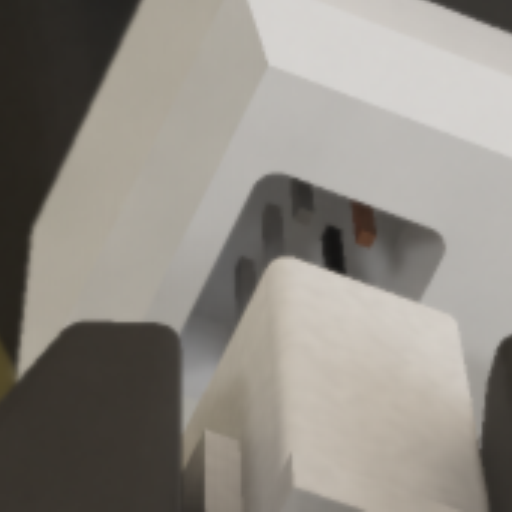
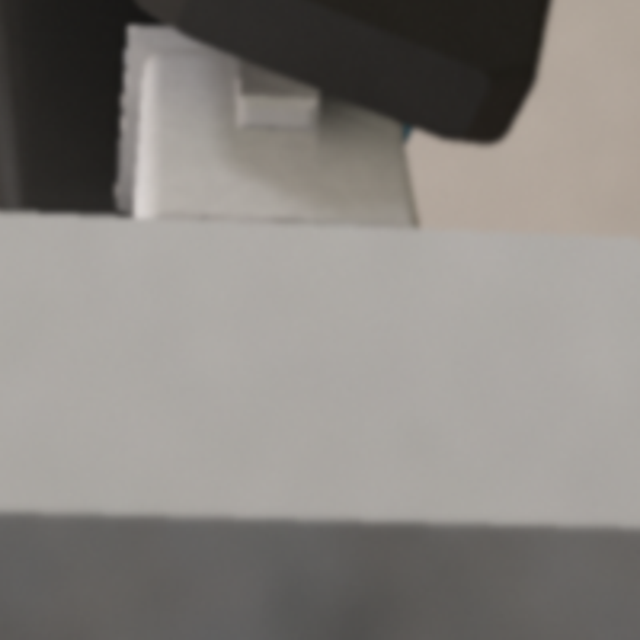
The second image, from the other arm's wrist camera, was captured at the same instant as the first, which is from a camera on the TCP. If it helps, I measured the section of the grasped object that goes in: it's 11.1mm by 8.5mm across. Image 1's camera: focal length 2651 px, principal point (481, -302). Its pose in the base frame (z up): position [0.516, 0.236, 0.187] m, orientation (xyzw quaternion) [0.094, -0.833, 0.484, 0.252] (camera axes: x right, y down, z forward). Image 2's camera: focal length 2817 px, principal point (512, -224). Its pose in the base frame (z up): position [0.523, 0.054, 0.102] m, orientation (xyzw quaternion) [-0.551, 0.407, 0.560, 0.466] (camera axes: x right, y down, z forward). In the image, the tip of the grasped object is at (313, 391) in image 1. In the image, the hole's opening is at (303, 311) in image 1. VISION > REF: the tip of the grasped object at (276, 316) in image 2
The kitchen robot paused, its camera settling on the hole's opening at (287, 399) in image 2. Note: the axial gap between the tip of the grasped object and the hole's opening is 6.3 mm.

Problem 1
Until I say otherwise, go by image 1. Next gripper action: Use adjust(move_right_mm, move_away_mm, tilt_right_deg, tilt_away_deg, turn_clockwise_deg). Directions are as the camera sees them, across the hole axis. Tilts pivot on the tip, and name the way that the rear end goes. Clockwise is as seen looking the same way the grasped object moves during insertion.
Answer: adjust(-0.2, 0.1, 0, 0, 0)

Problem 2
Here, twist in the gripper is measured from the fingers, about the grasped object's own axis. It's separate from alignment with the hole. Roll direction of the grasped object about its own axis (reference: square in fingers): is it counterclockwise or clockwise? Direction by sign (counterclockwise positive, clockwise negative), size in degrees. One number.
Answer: -20

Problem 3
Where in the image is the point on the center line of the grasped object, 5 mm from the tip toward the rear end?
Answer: (319, 462)

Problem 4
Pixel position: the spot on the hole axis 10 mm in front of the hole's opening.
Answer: (313, 444)

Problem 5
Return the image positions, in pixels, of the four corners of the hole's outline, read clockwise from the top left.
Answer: (263, 165), (453, 236), (341, 450), (153, 384)

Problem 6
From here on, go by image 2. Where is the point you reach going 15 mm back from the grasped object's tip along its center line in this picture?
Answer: (262, 145)

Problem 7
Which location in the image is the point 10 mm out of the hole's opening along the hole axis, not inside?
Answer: (276, 268)

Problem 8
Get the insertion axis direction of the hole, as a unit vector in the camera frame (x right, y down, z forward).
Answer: [0.12, 0.33, -0.94]

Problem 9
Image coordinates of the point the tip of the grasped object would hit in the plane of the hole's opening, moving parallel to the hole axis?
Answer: (283, 401)

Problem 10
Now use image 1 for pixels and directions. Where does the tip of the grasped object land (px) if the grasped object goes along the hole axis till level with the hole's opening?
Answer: (307, 309)
